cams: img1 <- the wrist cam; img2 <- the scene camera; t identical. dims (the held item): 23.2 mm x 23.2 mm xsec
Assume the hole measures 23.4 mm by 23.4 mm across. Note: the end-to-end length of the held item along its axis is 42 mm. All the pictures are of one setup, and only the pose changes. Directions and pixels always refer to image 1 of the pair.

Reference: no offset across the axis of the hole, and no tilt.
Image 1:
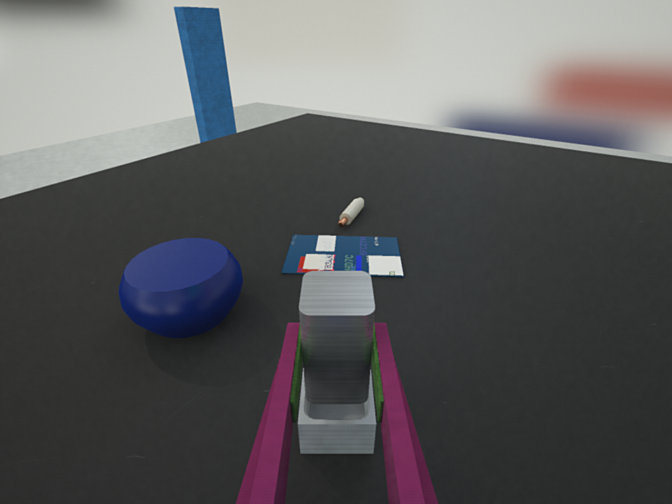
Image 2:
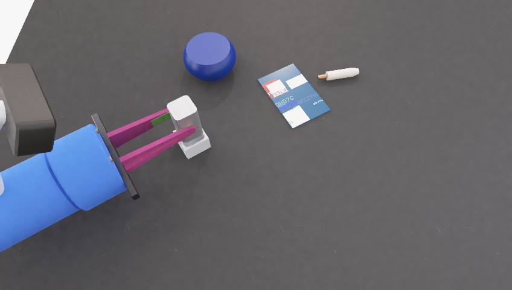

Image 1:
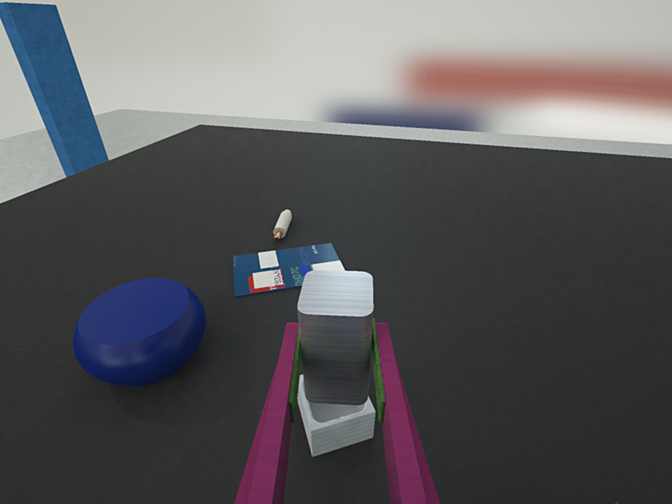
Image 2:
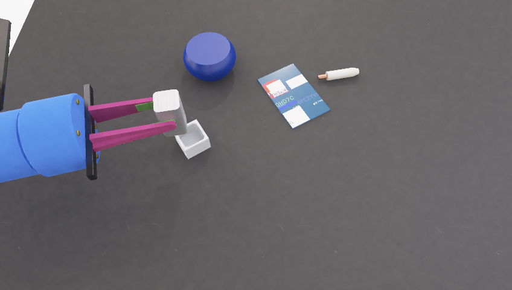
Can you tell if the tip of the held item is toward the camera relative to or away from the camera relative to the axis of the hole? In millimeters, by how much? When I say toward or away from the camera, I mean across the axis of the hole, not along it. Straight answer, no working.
toward, 12 mm
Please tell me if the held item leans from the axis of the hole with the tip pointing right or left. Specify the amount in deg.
right, 1°
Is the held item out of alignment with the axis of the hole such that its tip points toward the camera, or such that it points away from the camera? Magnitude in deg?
0°
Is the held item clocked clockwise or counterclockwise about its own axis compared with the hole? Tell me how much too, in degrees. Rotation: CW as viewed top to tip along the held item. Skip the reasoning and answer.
clockwise, 22°
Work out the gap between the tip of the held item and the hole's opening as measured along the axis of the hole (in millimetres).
25 mm

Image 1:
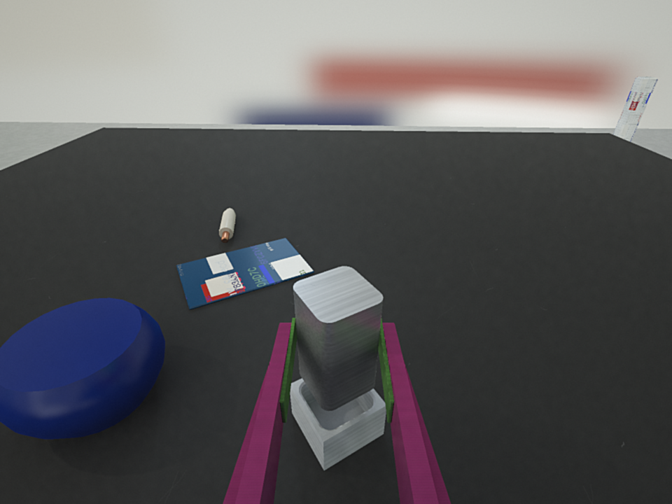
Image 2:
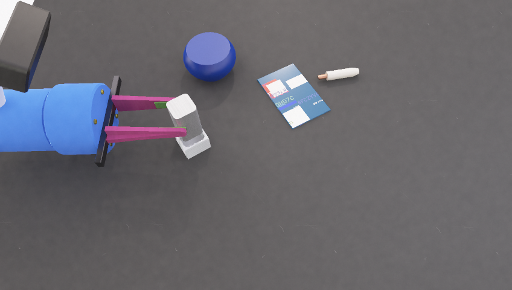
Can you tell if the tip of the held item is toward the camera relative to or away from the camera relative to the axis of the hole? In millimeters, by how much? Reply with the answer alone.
0 mm
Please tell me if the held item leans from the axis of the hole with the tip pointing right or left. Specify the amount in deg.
0°
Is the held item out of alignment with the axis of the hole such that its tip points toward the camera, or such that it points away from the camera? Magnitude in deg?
0°
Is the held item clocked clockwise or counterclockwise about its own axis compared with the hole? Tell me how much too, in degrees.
0°
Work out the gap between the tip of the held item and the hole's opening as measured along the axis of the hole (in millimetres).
10 mm

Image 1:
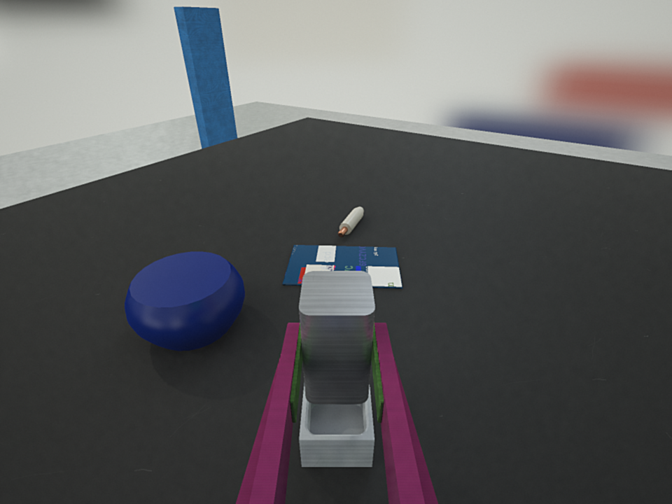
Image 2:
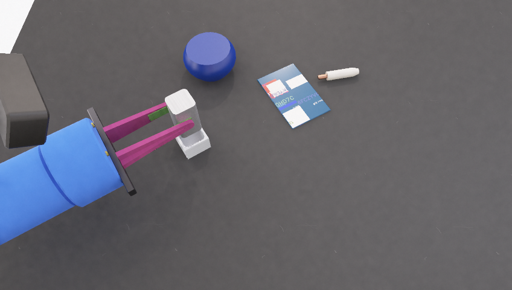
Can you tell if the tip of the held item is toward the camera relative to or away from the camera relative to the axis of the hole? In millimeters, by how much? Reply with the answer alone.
0 mm
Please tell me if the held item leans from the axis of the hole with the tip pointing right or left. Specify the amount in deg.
0°
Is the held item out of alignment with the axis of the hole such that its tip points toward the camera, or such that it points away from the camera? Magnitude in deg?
0°
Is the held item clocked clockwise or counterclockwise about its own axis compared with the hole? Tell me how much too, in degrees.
0°
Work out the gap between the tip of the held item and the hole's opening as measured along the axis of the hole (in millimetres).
18 mm
